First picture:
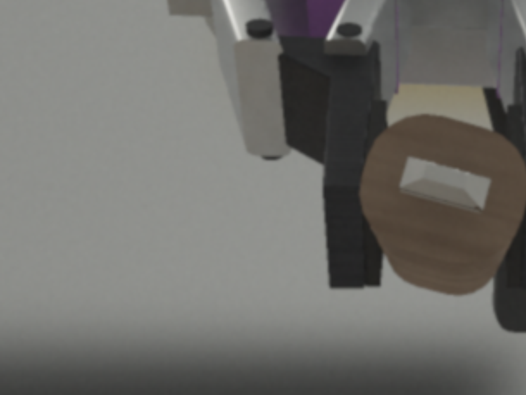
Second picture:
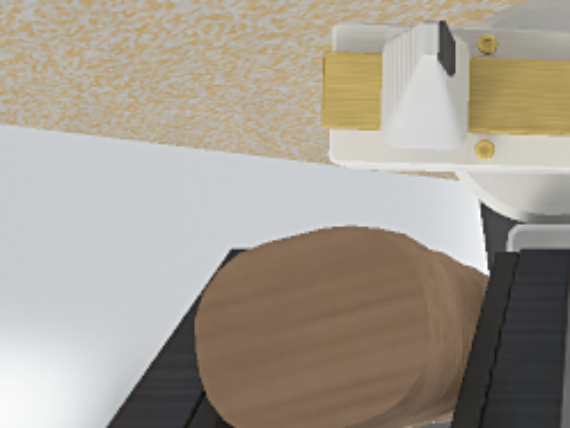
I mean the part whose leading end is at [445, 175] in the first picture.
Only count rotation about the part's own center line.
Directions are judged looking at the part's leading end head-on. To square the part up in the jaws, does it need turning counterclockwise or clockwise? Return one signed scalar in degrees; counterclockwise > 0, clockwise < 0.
14
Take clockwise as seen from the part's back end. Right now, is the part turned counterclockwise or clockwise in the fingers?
Counterclockwise
